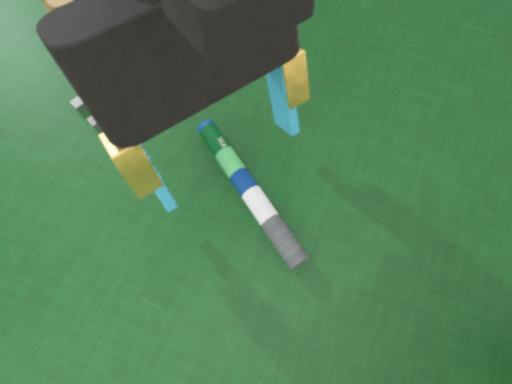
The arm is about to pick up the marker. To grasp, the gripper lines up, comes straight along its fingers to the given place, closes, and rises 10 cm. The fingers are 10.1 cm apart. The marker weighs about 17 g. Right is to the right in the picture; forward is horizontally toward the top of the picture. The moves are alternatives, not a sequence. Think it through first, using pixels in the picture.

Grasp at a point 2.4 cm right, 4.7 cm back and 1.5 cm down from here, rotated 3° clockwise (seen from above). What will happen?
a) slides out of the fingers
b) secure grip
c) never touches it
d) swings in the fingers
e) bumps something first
Open fingertips: (201, 263) and (315, 195)
Their height above the table: 1.1 cm
Way in: clear.
The fingers overlap it by 0.9 cm from their tips.
Width at the pads: 1.5 cm
Once gripped, the pads press on it about 10° from head-on.
Weight: about 17 g
Center of mass: (249, 190)
The pads can hold that.
Answer: b

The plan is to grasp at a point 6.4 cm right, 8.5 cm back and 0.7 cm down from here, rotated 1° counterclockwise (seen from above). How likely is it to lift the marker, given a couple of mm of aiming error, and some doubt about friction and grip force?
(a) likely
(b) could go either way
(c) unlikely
Open fingertips: (260, 321) and (373, 236)
Their height above the table: 2.0 cm
Way in: clear.
Between the pads: nothing. They close 0.5 cm to the side of it.
Answer: c

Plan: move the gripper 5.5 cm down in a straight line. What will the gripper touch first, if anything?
Path of the gripper's tip: (229, 162) to (233, 191)
Height above the table: 2.6 cm to -2.9 cm
After 2.4 cm, a finger hits the table at (275, 138).
Answer: The table

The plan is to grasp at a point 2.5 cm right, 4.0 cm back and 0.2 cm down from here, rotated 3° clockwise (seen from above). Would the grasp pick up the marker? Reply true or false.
Open fingertips: (201, 249) and (319, 179)
Their height above the table: 2.5 cm
Way in: clear.
Between the pads: nothing. They close 0.5 cm short of it.
Answer: false

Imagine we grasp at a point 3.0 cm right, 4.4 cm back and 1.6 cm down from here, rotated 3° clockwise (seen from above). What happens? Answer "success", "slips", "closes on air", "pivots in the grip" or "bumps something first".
Open fingertips: (211, 259) and (323, 192)
Their height above the table: 1.1 cm
Way in: clear.
The fingers overlap it by 1.0 cm from their tips.
Width at the pads: 1.5 cm
Once gripped, the pads press on it about 5° from head-on.
Weight: about 17 g
Center of mass: (249, 190)
The pads can hold that.
Answer: success

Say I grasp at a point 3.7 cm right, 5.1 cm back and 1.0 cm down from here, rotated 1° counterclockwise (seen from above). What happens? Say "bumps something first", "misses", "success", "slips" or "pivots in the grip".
Open fingertips: (221, 271) and (332, 194)
Their height above the table: 1.7 cm
Way in: clear.
The fingers overlap it by 0.3 cm from their tips.
They meet a corner or a slope.
That's too steep for friction to hold.
Answer: slips
